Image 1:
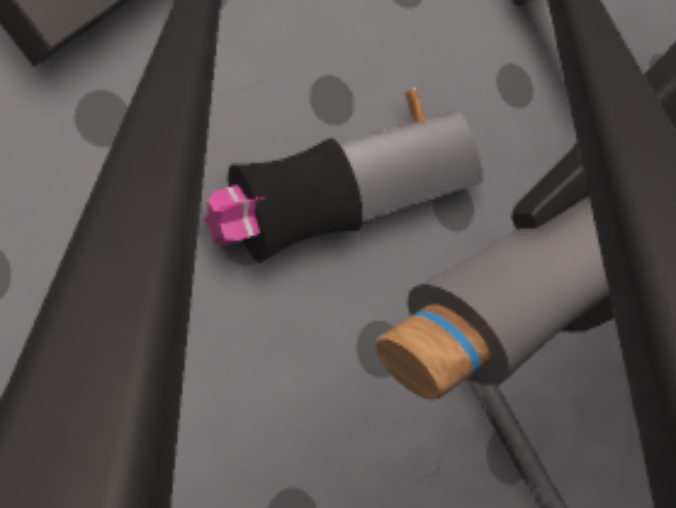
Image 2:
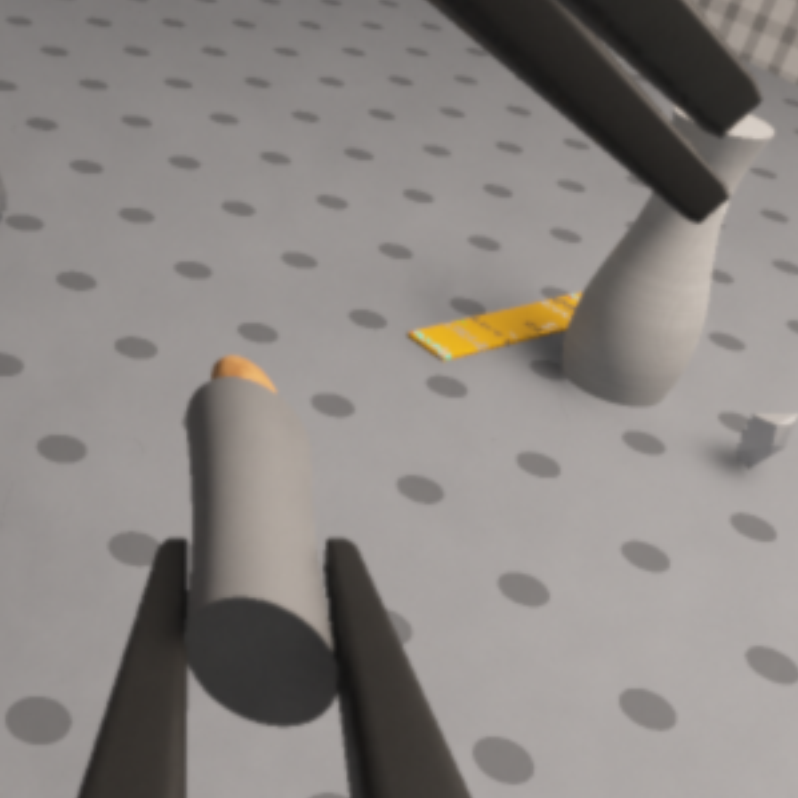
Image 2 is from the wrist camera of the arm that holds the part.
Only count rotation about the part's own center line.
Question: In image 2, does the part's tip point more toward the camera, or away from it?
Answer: away
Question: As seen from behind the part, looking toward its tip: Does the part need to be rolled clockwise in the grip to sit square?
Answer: yes
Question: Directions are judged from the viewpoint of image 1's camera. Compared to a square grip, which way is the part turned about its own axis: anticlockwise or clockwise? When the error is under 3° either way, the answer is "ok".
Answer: clockwise
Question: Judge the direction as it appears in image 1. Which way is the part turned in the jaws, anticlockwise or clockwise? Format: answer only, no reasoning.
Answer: clockwise
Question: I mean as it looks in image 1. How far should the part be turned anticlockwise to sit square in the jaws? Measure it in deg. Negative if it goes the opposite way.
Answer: 31
